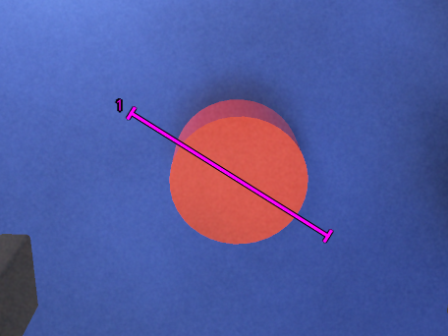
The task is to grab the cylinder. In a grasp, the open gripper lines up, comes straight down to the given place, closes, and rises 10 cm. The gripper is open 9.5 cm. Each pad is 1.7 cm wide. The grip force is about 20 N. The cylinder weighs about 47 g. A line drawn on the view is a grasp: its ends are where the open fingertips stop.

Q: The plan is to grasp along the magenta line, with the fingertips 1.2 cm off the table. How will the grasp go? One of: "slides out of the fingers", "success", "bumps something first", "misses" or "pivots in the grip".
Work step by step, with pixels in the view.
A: Open fingertips: [131, 113] and [327, 236]
Way in: clear.
The fingers overlap it by 1.2 cm from their tips.
Width at the pads: 5.1 cm
Once gripped, the pads press on it head-on.
Weight: about 47 g
Center of mass: [237, 170], 0.3 cm horizontally from the middle of where it's gripped
The pads can hold that.
Answer: success
